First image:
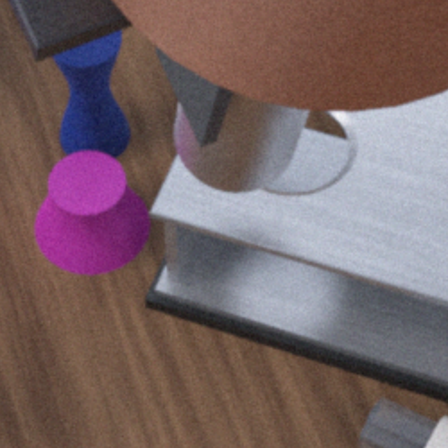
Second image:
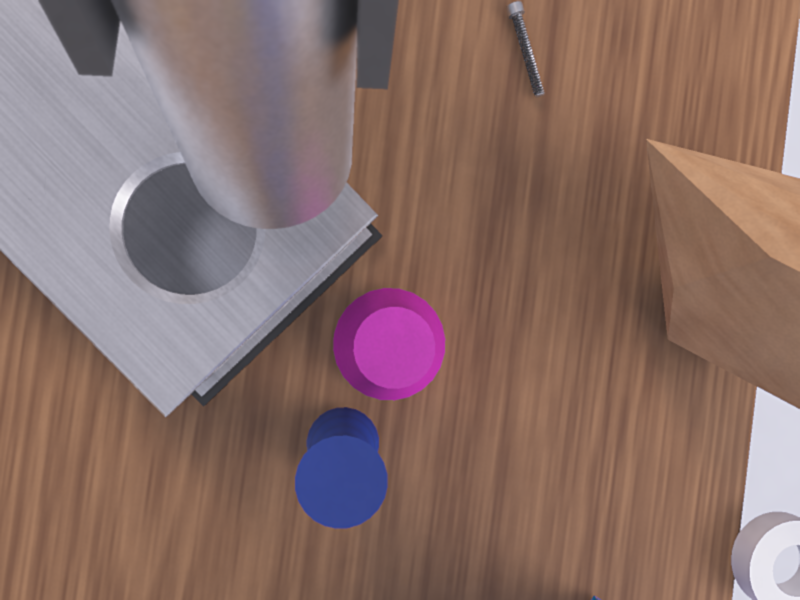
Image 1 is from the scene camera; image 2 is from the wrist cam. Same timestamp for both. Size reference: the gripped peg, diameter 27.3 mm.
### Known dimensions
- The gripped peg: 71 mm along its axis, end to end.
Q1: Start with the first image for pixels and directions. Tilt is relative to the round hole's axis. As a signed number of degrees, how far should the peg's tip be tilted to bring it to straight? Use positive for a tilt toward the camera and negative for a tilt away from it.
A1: +13.8°

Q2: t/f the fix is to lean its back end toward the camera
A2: false

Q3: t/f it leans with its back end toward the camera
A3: true

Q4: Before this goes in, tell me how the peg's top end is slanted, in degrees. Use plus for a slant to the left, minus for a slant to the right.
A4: -6.2°

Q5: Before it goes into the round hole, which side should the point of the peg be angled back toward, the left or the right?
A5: It should be angled back toward the right.

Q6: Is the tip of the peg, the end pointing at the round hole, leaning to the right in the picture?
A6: No

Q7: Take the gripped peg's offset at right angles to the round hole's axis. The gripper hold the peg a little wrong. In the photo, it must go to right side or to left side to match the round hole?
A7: Right side

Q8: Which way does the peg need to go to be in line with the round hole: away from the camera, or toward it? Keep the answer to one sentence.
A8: It needs to go away from the camera.

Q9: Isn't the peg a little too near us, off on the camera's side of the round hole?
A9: Yes
